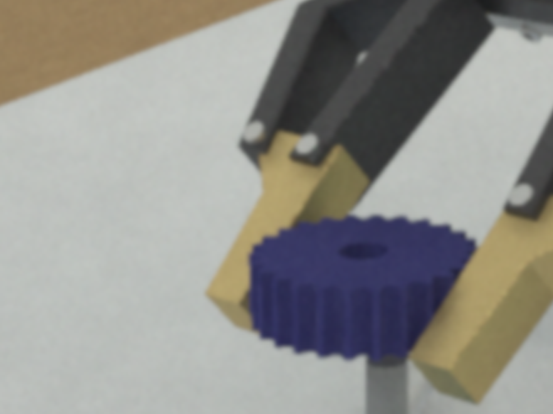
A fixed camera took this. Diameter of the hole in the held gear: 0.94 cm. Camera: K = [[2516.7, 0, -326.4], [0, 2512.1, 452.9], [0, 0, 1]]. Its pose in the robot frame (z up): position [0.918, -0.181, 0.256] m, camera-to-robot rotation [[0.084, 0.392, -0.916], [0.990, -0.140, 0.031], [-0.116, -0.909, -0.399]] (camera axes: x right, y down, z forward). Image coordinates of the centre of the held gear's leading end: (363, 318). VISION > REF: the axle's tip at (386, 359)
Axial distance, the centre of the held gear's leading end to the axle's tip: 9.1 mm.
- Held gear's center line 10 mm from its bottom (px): (363, 271)
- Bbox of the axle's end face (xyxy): [365, 352, 408, 367]
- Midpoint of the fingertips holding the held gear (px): (335, 347)
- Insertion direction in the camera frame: [0.12, 0.91, 0.40]
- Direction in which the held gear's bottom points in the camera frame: [0.12, 0.91, 0.40]
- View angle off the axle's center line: 67°
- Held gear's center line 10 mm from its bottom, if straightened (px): (363, 271)
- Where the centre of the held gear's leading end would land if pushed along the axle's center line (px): (363, 361)
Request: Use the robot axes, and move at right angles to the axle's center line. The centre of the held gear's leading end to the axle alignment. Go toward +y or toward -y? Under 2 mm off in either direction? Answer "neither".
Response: +y
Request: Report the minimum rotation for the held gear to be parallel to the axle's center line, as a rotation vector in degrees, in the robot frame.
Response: [0, 0, 0]
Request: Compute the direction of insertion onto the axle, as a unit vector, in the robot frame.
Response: [0.00, 0.00, -1.00]
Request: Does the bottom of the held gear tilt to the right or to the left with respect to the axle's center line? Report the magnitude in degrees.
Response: 0°
